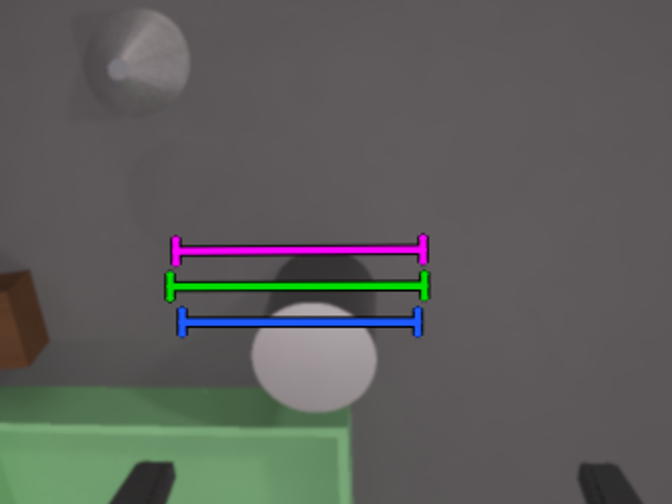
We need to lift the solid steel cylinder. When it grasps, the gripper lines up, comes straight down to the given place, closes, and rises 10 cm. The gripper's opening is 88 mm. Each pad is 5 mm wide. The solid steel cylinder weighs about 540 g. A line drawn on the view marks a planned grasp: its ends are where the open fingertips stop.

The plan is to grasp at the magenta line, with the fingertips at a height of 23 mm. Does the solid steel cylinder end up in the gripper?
No.
